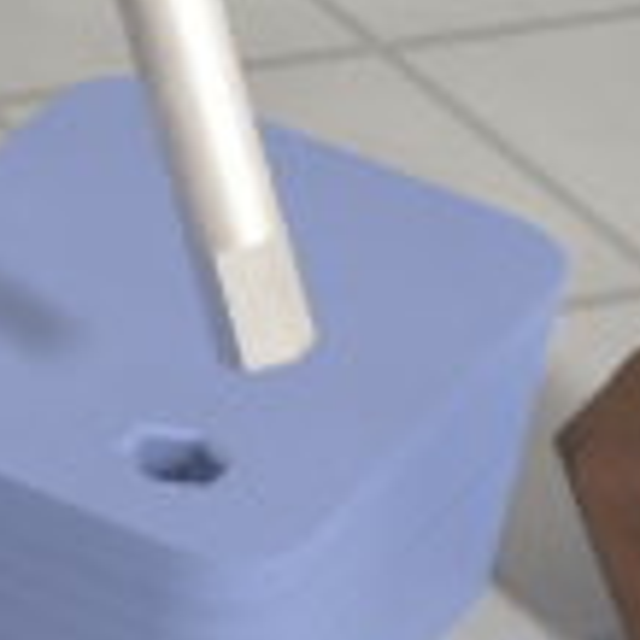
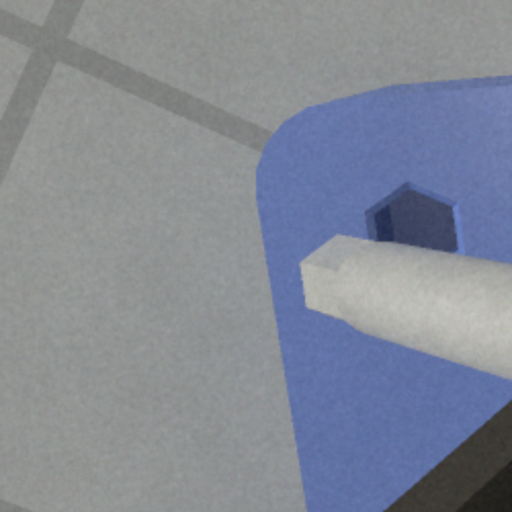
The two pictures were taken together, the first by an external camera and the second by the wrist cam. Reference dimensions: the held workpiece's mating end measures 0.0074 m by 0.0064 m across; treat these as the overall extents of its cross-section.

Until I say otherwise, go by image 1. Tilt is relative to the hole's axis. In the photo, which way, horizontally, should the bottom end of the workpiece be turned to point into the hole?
Left
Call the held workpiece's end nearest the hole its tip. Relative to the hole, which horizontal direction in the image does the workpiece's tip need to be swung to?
Left
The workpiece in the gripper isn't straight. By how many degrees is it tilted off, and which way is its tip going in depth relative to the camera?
8.9°, tip toward the camera
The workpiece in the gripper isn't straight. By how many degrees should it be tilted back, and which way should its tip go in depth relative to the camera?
8.9°, tip away from the camera
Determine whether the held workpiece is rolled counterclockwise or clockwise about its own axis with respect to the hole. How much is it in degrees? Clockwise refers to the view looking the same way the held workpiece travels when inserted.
0.8° clockwise
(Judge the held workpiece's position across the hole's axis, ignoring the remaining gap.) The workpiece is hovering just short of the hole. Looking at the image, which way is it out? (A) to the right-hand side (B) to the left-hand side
A
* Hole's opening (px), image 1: (176, 454)
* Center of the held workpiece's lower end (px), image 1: (268, 356)
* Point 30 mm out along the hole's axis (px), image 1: (252, 112)
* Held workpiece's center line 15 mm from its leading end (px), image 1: (216, 171)
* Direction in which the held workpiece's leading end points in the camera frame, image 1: [0.30, 0.93, 0.20]
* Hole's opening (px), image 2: (415, 233)
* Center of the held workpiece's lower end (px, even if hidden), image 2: (341, 278)
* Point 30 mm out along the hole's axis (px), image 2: (352, 288)
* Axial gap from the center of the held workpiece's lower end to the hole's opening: 10.0 mm
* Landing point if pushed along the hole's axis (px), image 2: (363, 260)
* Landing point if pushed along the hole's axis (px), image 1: (243, 467)
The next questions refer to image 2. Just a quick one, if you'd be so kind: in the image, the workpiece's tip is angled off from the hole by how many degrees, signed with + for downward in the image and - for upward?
+2.5°
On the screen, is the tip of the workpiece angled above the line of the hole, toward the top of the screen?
No
